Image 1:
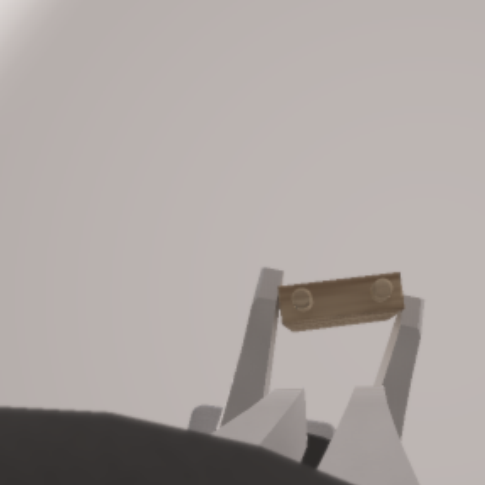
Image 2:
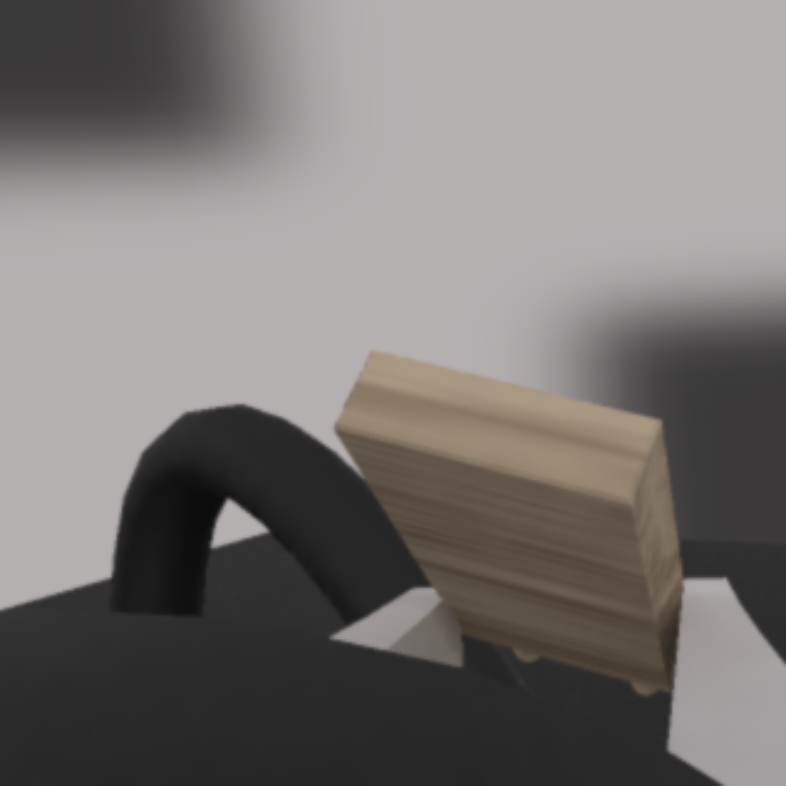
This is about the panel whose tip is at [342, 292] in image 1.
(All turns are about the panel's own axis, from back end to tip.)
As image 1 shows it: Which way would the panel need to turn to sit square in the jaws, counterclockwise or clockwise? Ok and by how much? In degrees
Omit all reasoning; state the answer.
clockwise, 18 degrees
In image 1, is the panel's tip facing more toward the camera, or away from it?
toward
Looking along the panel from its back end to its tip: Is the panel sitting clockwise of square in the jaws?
yes
